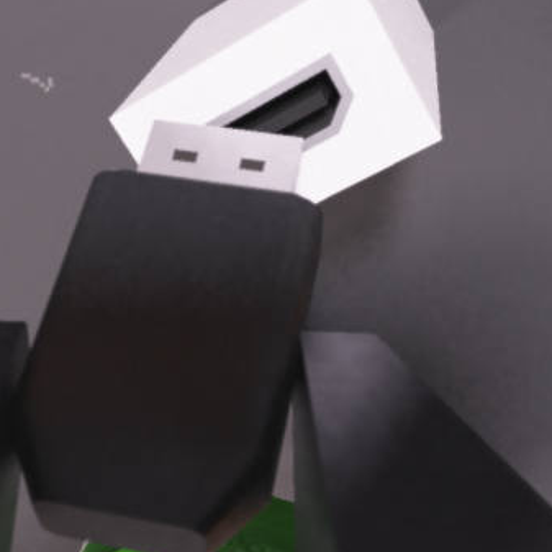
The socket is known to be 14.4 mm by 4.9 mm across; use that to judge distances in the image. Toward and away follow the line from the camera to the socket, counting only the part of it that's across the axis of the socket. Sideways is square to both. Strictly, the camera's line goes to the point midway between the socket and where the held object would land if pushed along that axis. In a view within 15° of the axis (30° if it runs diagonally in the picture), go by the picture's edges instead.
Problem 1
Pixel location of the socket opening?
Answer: [271, 128]

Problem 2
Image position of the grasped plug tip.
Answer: [228, 143]

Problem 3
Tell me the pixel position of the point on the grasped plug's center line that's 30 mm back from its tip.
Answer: [151, 419]

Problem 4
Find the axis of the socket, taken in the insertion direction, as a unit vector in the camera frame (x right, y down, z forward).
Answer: [0.18, -0.48, 0.86]

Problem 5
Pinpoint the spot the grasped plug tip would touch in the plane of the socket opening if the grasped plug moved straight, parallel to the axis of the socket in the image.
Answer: [230, 139]

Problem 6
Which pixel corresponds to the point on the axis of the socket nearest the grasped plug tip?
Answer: [269, 132]

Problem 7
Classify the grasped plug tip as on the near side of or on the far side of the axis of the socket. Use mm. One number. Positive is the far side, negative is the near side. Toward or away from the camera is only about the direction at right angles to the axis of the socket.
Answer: 3

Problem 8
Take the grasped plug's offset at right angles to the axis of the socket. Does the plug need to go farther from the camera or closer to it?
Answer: Closer to the camera, by 3 mm.

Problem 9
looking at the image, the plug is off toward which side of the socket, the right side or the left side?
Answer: the left side

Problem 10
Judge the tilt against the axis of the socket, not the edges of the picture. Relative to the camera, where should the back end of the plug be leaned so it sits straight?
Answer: Toward the camera

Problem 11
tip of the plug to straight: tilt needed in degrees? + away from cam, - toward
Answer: +27°

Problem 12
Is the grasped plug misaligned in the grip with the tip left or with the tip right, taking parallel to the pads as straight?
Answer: Right

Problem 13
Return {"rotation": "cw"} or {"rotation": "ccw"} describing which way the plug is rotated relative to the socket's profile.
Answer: {"rotation": "cw"}
